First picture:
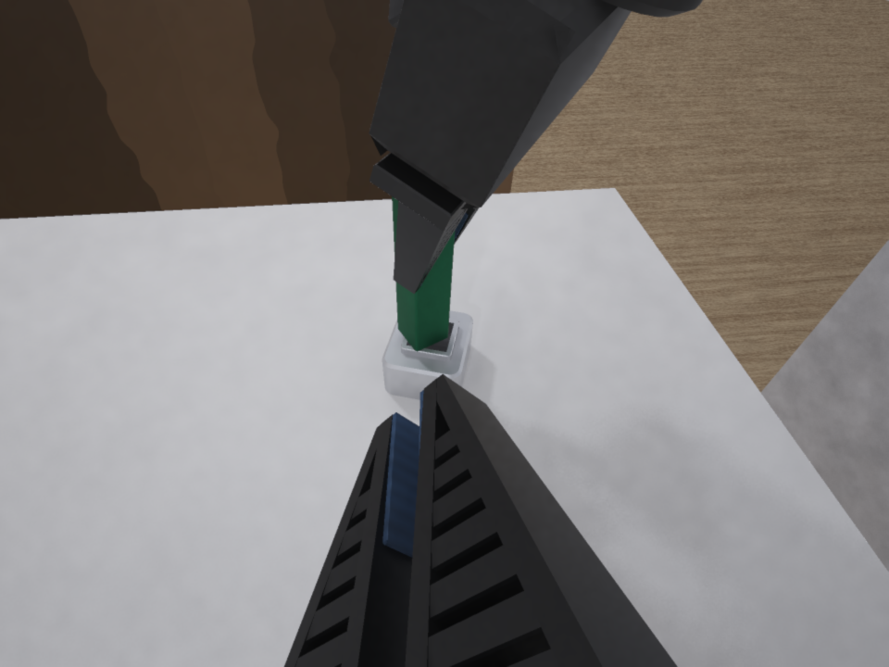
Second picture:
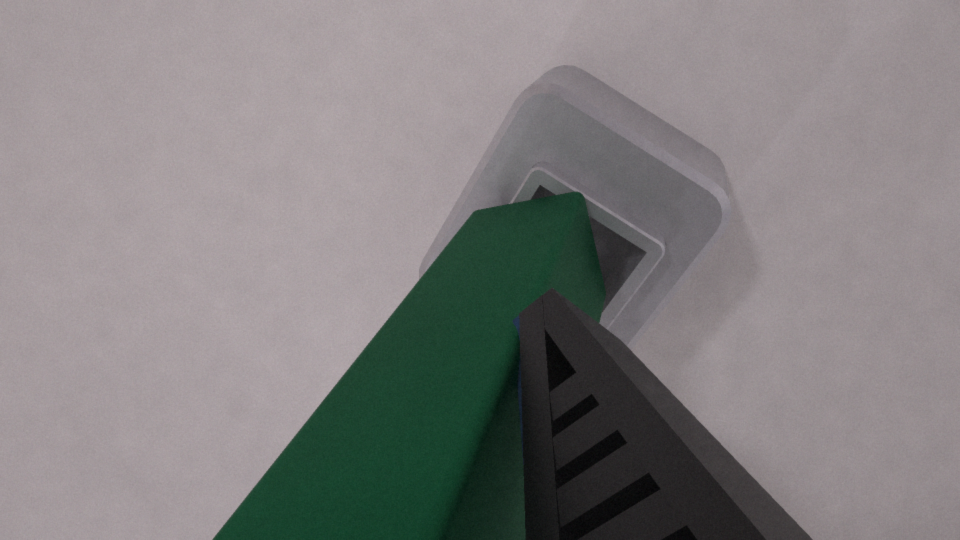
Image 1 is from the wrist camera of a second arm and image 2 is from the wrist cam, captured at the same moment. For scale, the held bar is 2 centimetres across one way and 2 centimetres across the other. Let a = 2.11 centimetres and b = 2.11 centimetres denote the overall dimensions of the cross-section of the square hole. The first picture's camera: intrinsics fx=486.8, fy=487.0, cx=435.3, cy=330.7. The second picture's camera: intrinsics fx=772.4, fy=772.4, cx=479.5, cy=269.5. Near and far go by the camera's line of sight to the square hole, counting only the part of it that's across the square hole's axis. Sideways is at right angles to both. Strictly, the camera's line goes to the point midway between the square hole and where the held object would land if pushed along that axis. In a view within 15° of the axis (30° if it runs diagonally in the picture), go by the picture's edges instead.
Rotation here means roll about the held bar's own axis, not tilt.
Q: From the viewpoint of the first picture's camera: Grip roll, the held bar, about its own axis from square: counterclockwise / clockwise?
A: Clockwise

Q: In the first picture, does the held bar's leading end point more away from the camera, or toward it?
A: Away

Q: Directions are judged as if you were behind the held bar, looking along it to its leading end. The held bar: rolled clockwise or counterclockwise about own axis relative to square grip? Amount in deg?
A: 30° clockwise
